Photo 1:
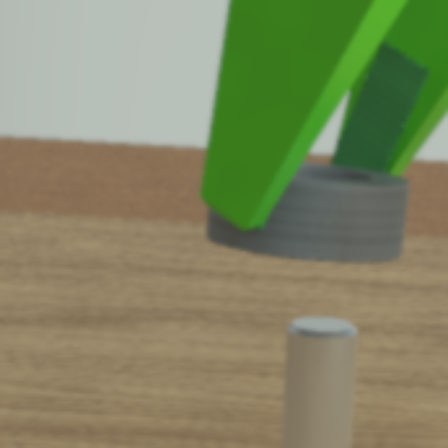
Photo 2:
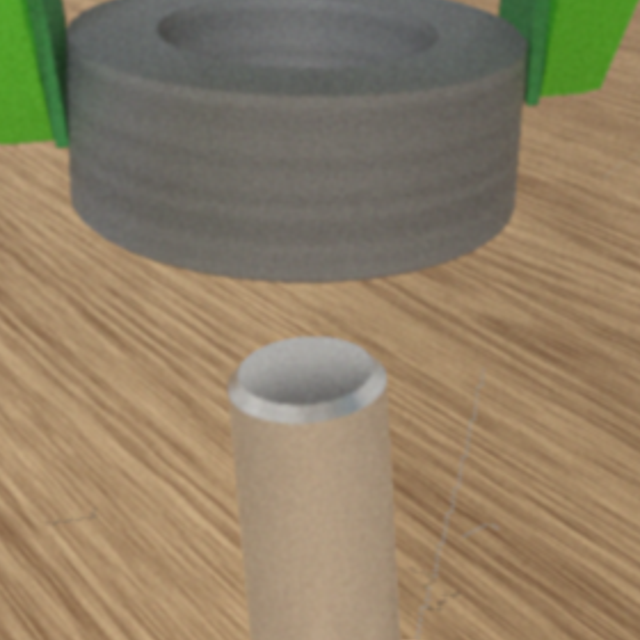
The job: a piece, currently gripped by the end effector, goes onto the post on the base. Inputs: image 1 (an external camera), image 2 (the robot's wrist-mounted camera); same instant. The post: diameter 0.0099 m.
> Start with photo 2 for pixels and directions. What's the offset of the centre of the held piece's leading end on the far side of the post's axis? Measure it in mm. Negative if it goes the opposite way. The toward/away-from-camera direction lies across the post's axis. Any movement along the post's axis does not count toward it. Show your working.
Photo 2: leading end at [293, 191], post at [305, 369]
Photo 1: leading end at [303, 246], post at [322, 323]
Let g be the gap along the axis, d the offset away from photo 2's camera, and s the offset to the right in photo 2
s ≈ 0.0 mm
In photo 2 it looks 10.9 mm out along the axis: 0.87 g + 0.49 d = 10.9
In photo 1 it looks -3.2 mm across the axis (right is positive): -0.83 d + 0.56 s = -3.2
Solving: g = 10.4 mm, d = 3.9 mm
=> 3.9

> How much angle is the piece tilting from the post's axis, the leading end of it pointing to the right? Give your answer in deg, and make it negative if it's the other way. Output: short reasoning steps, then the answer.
Leading end at [293, 191]
10 mm back along its center line: [297, 36]
If it were straight, that would be at [282, 36]
The difference has a component of 15.7 px to the right
At about 16.58 px/mm, that's 15.7 / 16.58 = 0.9 mm
Its top leans asin(0.9 / 10) = 5° that way, so its leading end points to the left
=> -5

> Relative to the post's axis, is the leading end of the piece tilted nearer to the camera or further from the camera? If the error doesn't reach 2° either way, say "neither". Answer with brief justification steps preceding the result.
Leading end at [293, 191]
10 mm back along its center line: [297, 36]
If it were straight, that would be at [282, 36]
The difference has a component of 0.4 px further from the camera
At about 4.37 px/mm, that's 0.4 / 4.37 = 0.1 mm
Its top leans asin(0.1 / 10) = 1° that way, so its leading end points nearer to the camera
=> neither
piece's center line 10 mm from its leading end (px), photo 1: [310, 174]
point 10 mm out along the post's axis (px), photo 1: [326, 253]
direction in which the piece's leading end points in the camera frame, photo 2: [-0.03, 0.96, 0.27]
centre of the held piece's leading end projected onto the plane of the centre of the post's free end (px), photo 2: [304, 339]
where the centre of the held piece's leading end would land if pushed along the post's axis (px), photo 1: [300, 319]
